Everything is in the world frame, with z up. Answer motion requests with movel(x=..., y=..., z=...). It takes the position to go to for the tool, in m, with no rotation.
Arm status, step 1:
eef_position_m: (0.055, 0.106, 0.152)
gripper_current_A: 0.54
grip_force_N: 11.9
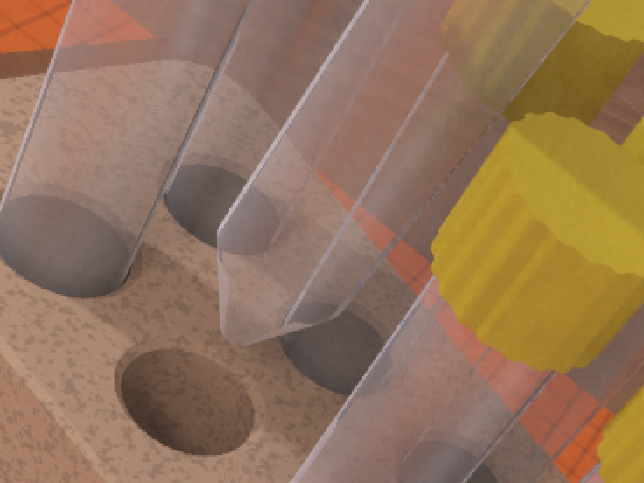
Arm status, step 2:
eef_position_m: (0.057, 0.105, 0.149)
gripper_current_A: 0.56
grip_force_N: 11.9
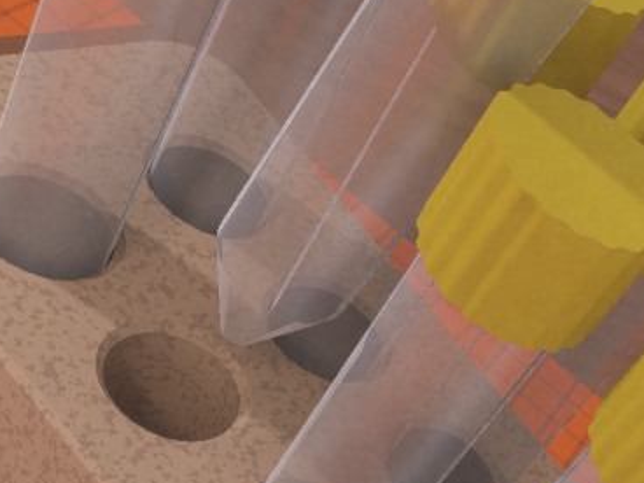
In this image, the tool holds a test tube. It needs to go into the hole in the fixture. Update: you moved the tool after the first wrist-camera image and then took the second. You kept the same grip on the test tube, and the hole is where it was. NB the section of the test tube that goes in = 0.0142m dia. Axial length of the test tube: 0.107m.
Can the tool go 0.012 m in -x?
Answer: movel(x=0.045, y=0.105, z=0.149)

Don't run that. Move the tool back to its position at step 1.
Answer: movel(x=0.055, y=0.106, z=0.152)
